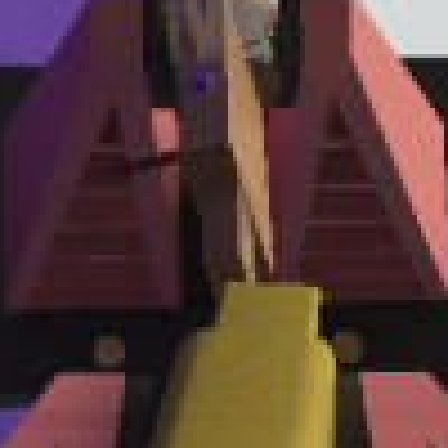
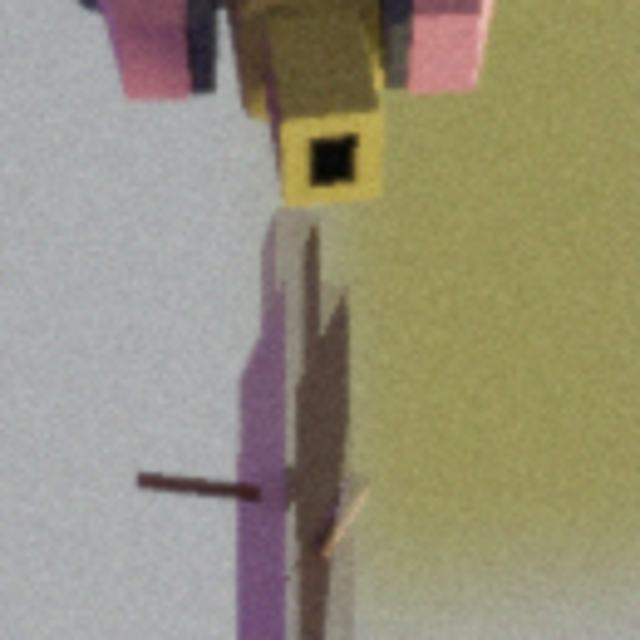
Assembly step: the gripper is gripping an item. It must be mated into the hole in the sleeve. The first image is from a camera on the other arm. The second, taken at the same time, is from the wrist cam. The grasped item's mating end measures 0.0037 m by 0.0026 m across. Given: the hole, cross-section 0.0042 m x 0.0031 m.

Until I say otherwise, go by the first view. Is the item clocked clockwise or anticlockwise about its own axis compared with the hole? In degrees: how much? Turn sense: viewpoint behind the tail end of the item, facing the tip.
14.6° clockwise

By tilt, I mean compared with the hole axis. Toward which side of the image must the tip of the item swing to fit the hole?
Left

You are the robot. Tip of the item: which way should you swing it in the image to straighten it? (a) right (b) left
b

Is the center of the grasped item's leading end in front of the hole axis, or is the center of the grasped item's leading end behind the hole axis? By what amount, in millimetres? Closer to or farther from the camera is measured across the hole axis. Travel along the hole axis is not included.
1.7 mm in front

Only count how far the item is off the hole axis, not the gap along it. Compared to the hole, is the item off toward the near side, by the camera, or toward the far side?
Toward the near side, 1.7 mm.

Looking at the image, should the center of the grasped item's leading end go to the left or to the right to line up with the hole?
right

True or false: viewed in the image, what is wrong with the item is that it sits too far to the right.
False

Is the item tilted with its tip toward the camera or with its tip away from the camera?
It's tilted 5.7° with its tip away from the camera.

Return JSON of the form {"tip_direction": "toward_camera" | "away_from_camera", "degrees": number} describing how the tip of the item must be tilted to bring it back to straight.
{"tip_direction": "toward_camera", "degrees": 5.7}
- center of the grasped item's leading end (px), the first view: [228, 281]
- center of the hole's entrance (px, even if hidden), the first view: [270, 335]
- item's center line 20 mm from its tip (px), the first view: [224, 134]
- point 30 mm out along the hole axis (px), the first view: [305, 160]
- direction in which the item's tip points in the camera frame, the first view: [0.02, 0.51, -0.86]
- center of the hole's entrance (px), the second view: [332, 161]
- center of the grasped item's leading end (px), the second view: [289, 226]
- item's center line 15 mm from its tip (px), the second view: [291, 443]
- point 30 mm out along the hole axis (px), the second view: [417, 578]
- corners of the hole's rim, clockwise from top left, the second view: [306, 137], [358, 132], [357, 183], [307, 188]
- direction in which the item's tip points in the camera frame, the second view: [0.00, -0.91, 0.42]
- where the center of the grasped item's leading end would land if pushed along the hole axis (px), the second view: [284, 194]
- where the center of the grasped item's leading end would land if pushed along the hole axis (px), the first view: [223, 299]
